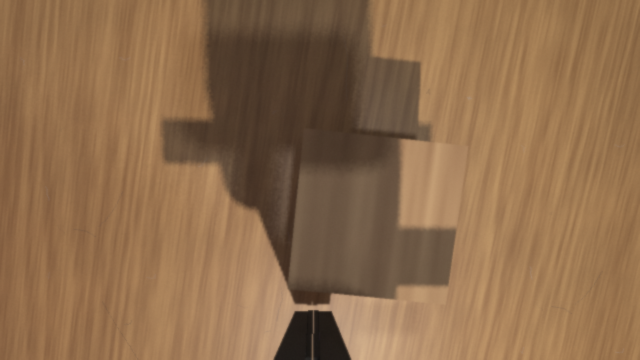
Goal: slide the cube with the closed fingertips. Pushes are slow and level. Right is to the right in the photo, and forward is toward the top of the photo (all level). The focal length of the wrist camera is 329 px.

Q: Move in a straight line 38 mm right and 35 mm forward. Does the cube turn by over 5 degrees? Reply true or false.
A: true
